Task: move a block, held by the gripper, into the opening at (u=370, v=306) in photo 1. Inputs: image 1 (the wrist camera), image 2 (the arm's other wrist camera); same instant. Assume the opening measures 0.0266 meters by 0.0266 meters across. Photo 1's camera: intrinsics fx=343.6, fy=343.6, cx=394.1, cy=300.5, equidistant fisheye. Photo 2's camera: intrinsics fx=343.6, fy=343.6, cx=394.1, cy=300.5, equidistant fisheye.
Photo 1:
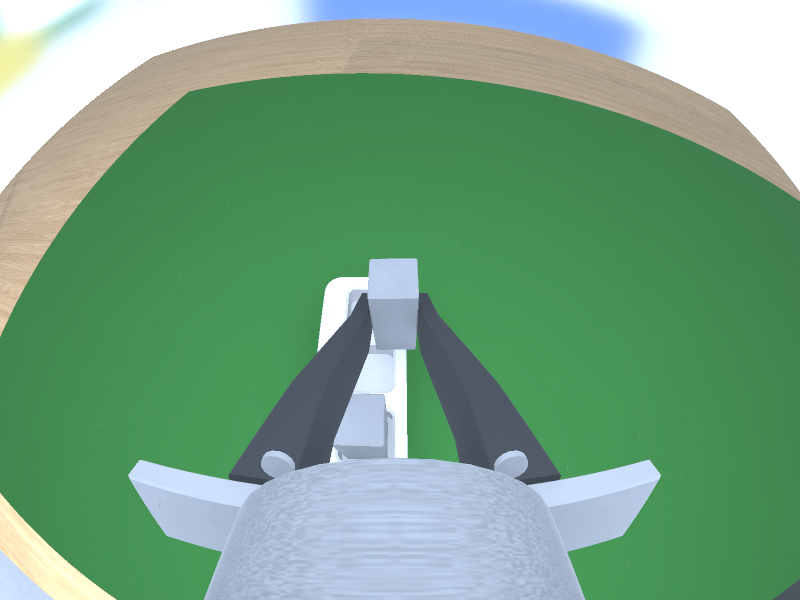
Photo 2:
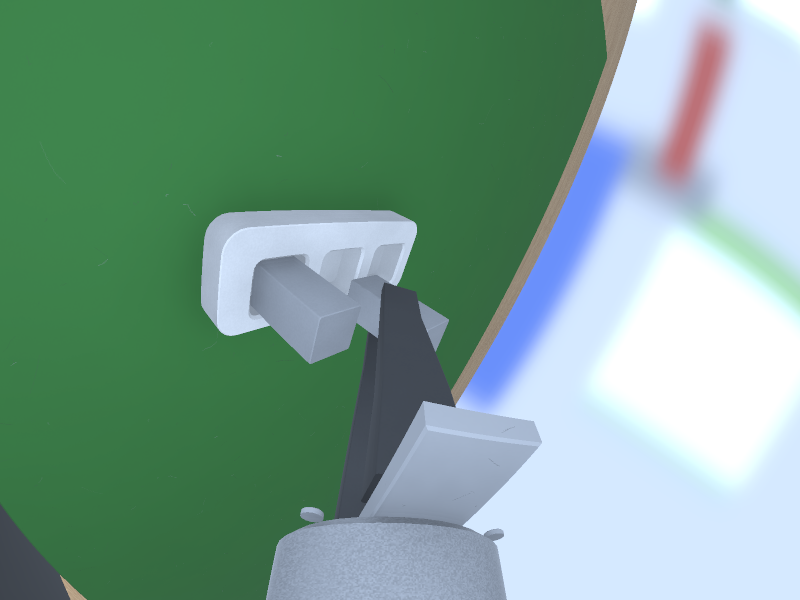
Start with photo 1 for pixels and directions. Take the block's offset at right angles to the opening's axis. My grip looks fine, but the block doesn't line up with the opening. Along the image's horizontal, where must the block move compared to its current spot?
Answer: To the left of it.

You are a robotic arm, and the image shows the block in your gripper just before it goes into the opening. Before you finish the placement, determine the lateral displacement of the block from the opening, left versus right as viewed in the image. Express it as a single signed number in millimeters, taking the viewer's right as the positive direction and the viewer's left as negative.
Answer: +13.4 mm

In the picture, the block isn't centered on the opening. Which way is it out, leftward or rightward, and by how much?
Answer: Rightward, 13.4 mm

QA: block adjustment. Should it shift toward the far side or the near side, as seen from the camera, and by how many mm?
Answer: Far side, 17.9 mm
